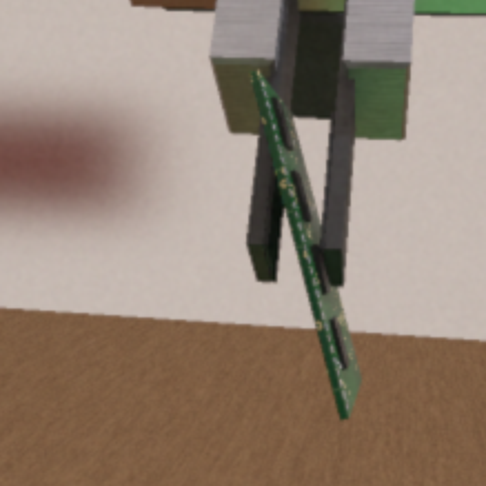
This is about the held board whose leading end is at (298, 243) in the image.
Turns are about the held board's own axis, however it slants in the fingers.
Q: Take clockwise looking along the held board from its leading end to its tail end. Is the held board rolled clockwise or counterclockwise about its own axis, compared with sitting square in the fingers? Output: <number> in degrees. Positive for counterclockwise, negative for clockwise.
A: 18
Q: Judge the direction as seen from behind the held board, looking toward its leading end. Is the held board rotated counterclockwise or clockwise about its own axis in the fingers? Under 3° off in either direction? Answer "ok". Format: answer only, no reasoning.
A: Clockwise
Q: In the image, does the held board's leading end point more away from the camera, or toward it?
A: Toward
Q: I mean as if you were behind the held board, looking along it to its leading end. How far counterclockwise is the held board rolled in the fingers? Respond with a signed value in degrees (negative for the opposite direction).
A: -18
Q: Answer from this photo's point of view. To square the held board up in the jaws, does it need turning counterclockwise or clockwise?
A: Clockwise
